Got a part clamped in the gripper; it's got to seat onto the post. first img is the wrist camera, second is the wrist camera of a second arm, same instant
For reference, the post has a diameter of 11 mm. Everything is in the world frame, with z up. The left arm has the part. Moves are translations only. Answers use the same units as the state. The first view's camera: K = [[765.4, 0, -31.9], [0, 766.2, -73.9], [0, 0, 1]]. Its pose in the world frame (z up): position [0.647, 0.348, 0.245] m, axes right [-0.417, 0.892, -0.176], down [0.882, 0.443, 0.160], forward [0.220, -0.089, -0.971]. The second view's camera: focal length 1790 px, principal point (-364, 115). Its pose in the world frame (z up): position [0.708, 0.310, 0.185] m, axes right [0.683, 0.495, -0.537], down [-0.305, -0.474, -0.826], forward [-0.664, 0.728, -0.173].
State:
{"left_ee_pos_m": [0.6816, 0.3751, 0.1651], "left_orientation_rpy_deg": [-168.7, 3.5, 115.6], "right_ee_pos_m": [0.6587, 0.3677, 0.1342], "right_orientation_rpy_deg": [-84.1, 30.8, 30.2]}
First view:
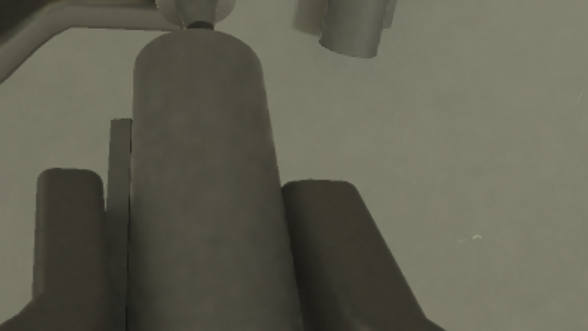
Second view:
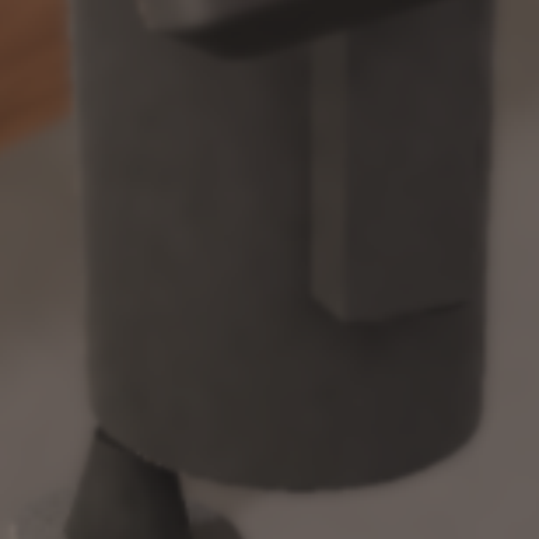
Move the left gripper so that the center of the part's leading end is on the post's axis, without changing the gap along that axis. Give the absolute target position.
[0.6770, 0.3730, 0.1681]
